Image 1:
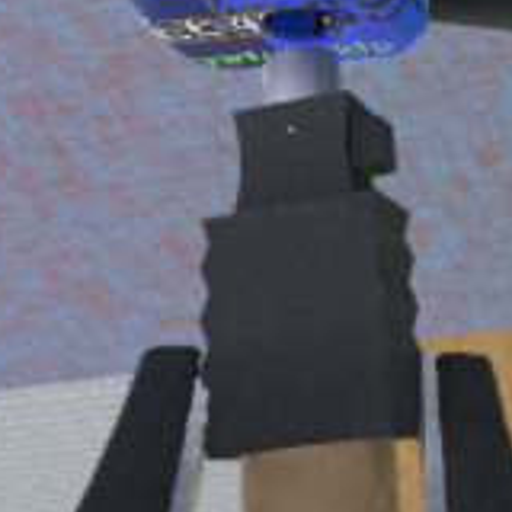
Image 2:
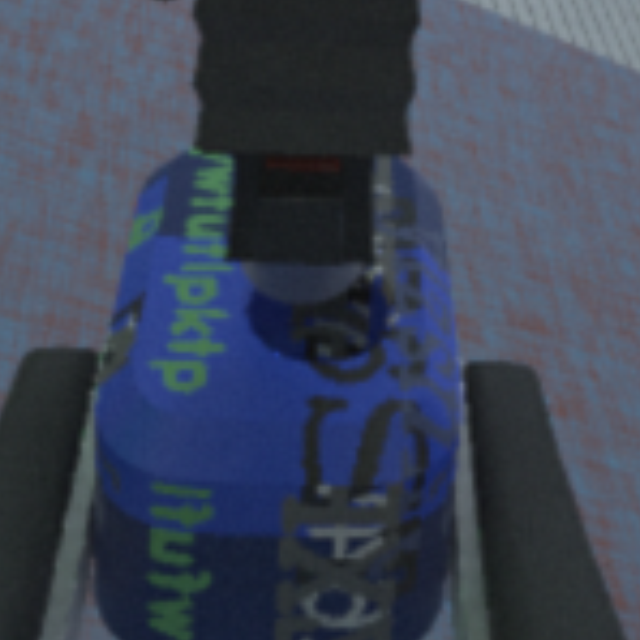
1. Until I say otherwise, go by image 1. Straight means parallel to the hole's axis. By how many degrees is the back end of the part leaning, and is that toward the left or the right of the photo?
7°, toward the right.
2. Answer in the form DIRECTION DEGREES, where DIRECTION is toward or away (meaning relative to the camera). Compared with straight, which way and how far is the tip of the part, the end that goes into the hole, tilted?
away 2
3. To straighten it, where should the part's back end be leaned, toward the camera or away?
It should be leaned away from the camera.
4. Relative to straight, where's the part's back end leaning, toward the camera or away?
It's leaning toward the camera.
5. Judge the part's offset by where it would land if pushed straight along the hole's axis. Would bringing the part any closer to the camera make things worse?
No
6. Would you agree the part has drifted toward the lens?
No
